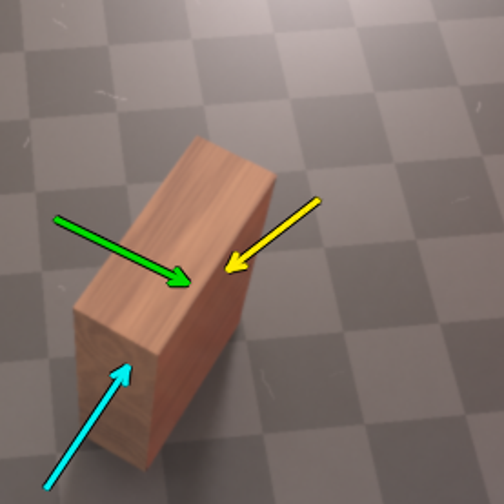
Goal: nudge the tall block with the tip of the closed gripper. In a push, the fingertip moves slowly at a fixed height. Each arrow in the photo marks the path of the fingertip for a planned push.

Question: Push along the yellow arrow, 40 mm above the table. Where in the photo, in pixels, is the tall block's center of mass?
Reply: [169, 316]

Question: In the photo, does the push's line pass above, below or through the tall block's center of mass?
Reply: Through it

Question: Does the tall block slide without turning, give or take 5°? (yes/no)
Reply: yes
